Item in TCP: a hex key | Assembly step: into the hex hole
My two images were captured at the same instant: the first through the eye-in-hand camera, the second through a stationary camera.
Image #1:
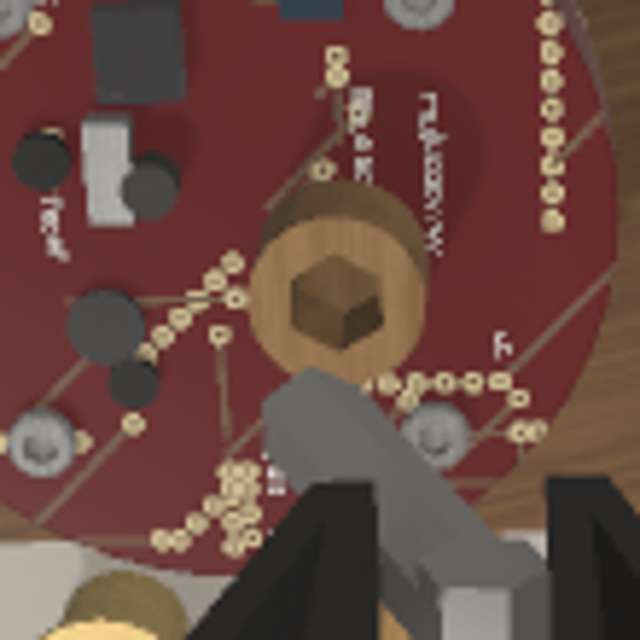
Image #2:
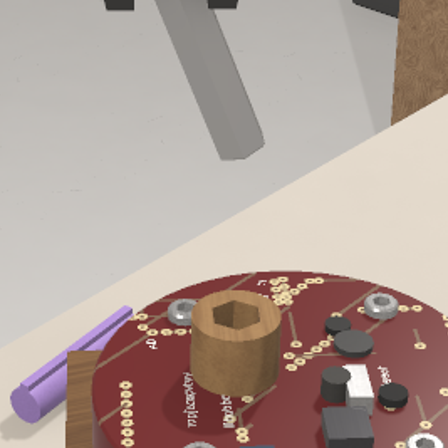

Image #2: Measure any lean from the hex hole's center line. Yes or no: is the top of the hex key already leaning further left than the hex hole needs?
yes
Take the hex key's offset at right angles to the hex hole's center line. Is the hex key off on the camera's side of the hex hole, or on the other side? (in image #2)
the camera's side
